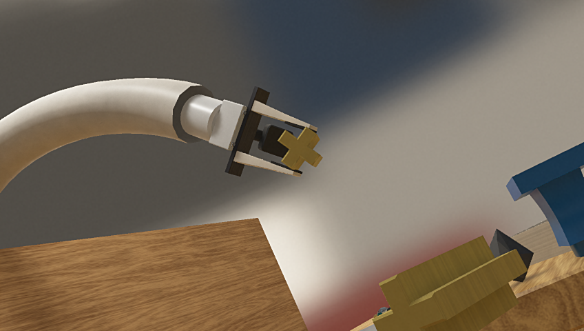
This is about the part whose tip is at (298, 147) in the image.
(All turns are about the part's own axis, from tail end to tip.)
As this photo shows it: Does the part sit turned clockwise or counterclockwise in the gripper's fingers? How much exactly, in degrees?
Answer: clockwise, 16°
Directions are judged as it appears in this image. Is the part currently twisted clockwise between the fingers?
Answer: yes
